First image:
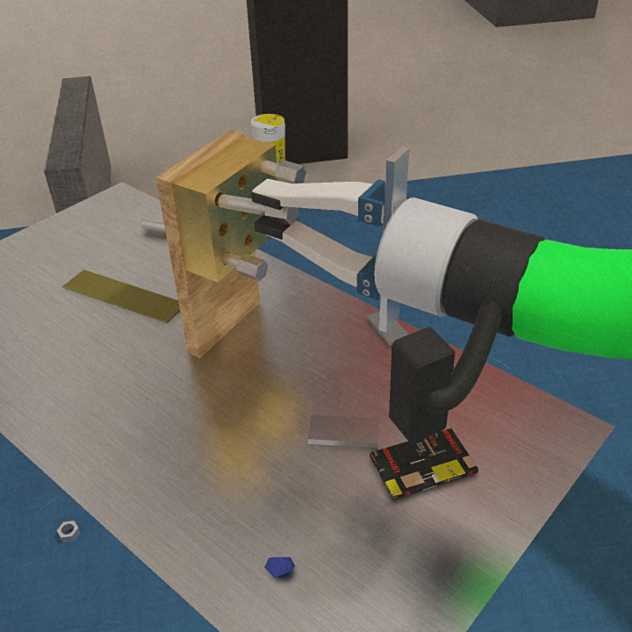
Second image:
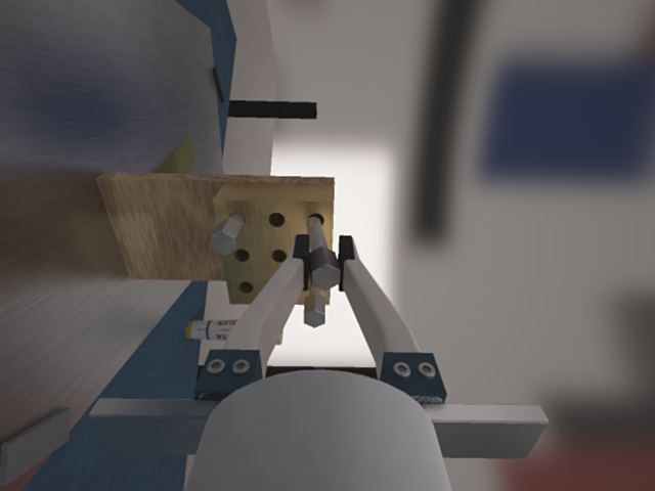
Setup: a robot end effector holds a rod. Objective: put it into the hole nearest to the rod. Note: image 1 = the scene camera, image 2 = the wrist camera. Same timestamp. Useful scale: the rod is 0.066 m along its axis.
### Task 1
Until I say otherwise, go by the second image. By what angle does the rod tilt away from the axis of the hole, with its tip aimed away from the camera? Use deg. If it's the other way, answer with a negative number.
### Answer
0.7

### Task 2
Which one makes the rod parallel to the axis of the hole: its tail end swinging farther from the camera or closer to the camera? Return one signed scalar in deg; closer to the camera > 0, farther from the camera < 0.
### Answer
-0.7

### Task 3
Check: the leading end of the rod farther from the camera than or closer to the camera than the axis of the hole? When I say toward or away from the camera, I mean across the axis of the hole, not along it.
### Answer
Farther

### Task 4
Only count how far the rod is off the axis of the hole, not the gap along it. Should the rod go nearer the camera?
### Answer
Yes

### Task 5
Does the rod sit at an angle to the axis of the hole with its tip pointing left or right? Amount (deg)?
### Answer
7.8 deg left

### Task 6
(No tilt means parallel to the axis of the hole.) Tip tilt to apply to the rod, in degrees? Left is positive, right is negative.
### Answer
-7.8°

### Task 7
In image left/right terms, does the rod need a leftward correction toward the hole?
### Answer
No

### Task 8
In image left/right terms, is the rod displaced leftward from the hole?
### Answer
Yes
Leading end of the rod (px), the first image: [221, 200]
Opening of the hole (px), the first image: [219, 199]
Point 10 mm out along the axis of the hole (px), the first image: [230, 202]
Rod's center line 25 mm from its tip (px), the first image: [247, 205]
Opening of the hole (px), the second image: [316, 220]
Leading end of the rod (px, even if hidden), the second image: [313, 222]
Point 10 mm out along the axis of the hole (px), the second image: [315, 227]
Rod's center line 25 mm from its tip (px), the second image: [317, 240]
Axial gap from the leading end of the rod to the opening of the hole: 0.7 mm
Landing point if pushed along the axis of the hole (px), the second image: [313, 222]
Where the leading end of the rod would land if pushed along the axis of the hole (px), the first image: [220, 200]
